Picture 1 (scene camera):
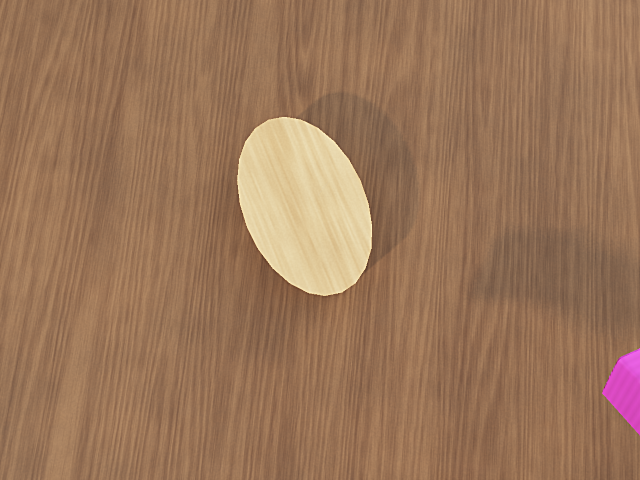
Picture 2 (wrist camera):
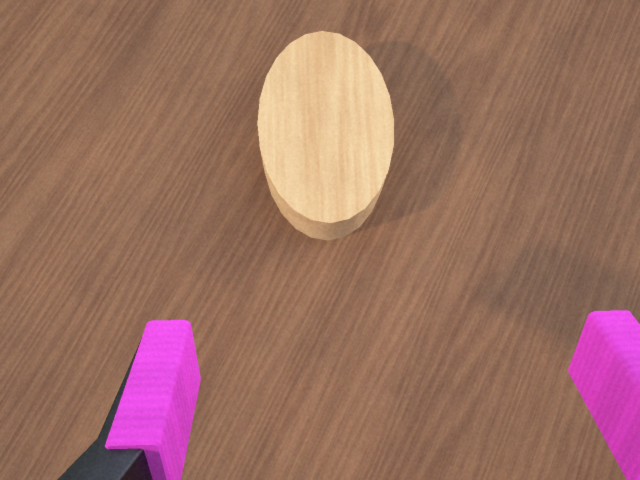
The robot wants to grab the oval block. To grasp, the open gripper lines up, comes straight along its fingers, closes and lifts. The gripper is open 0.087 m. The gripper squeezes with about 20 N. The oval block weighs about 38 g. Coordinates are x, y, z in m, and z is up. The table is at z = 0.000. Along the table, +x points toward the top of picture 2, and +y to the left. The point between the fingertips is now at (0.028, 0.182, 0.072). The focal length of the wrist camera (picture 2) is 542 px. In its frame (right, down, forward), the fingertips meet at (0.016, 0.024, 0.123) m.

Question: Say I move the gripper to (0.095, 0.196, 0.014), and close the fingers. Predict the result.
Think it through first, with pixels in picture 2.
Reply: Open fingertips: (201, 176) and (439, 172)
Their height above the table: 0.014 m
Way in: clear.
The fingers overlap it by 0.021 m from their tips.
Width at the pads: 0.045 m
Once gripped, the pads press on it about 15° from head-on.
Weight: about 38 g
Center of mass: (325, 135)
The pads can hold that.
Answer: It's held firmly, and lifts cleanly.
